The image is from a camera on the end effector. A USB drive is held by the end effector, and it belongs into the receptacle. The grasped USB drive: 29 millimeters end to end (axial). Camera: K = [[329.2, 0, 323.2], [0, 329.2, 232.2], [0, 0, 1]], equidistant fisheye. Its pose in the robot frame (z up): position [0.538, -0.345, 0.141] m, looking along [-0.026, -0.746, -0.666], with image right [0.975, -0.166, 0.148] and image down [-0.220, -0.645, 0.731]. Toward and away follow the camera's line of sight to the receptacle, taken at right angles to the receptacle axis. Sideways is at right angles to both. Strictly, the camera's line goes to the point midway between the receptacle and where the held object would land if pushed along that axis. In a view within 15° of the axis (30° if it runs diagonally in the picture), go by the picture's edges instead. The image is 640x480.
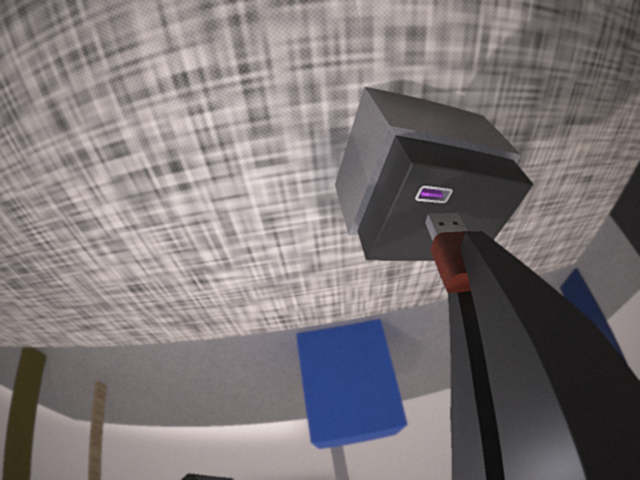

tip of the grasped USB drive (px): [441, 217]
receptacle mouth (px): [434, 194]
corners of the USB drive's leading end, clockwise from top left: [427, 213], [458, 212], [455, 221], [425, 223]
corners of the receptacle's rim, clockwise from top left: [422, 187], [450, 191], [444, 201], [417, 198]
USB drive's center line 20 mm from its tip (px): [460, 259]
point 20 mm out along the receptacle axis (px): [455, 233]
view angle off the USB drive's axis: 47 deg
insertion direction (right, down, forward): [-0.15, -0.73, 0.67]
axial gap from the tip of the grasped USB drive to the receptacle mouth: 11.4 mm
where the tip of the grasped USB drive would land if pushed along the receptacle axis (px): [430, 196]

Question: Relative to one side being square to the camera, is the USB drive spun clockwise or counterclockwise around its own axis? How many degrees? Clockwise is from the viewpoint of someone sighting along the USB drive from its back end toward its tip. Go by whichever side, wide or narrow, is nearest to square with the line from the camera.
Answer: clockwise, 32 deg

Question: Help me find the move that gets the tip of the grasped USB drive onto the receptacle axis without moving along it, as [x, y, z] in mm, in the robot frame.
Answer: [1.6, 0.5, 0.0]

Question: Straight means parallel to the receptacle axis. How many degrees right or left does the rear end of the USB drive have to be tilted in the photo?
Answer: 2° right.

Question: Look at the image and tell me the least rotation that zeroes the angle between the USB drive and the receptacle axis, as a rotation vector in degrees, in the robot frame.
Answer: [5, 4, 0]

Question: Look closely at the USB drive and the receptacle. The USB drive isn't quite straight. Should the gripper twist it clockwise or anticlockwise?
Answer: clockwise

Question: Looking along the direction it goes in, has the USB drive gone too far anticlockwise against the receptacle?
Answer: Yes

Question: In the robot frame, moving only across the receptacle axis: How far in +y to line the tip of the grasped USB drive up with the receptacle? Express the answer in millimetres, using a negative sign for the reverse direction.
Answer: 0.5

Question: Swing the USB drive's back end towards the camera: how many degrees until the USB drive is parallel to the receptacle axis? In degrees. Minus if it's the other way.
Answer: -6
